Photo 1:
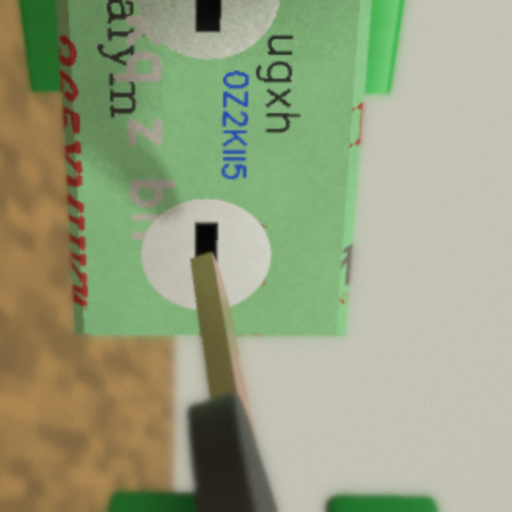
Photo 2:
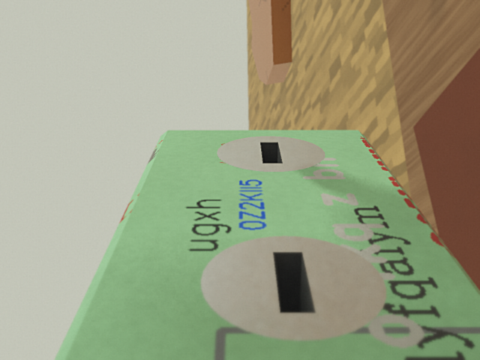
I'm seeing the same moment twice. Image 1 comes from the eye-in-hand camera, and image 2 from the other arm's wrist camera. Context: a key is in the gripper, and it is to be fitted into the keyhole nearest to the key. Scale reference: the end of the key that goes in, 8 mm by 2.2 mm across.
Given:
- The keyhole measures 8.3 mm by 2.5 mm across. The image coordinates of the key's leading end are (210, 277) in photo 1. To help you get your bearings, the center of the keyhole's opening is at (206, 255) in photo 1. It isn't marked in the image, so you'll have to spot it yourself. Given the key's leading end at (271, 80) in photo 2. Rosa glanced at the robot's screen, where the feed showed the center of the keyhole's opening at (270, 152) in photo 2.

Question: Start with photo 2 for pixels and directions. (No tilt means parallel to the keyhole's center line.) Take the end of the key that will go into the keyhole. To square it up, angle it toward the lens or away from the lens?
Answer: Toward the lens

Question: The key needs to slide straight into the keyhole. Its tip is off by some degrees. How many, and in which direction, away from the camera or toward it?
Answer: 6 degrees, away from the camera.

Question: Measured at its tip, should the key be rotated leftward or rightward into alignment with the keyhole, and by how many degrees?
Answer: Leftward, 4°

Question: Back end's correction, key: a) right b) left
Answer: a

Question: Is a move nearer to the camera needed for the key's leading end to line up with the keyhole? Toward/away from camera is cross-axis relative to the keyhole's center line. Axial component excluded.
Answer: no

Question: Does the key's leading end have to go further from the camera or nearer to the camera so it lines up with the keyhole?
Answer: further

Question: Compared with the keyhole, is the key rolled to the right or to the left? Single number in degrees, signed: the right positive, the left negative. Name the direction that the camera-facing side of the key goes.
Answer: 16

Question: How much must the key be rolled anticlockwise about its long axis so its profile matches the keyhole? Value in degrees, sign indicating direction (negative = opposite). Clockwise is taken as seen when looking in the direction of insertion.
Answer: -16

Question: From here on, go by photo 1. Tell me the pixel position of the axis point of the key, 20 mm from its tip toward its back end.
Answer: (229, 388)

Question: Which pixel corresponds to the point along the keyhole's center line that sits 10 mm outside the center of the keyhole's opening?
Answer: (206, 308)

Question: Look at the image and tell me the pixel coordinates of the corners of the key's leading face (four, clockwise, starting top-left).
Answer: (196, 270), (217, 263), (224, 284), (203, 291)

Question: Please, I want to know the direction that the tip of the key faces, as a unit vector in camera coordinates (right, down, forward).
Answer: [-0.09, -0.32, 0.94]

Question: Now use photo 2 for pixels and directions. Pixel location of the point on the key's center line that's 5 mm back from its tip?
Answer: (269, 37)

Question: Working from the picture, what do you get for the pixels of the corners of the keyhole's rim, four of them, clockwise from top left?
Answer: (260, 142), (278, 142), (282, 163), (262, 163)

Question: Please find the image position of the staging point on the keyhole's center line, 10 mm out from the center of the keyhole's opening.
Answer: (272, 75)

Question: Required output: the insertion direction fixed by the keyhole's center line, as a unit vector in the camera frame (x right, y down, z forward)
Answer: [0.00, 0.93, 0.38]

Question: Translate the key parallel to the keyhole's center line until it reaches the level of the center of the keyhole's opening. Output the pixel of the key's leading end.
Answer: (269, 162)

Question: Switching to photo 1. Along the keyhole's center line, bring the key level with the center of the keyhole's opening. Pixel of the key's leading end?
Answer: (210, 226)

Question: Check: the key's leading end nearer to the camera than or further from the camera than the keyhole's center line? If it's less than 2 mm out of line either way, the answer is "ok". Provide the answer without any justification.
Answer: nearer

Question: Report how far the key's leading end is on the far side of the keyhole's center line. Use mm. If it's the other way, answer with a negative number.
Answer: -3.7
